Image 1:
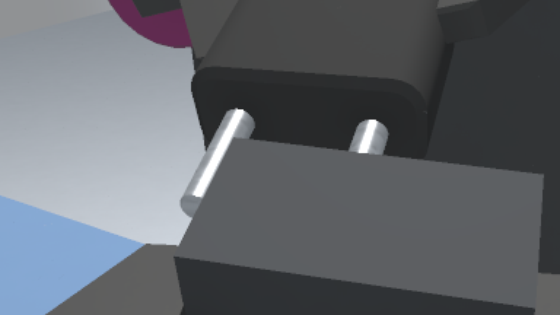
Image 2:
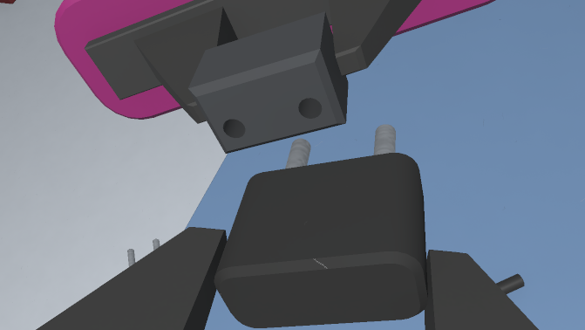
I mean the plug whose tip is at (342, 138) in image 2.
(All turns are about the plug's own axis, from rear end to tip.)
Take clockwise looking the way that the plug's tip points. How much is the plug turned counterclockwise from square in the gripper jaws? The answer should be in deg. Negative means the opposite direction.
+16
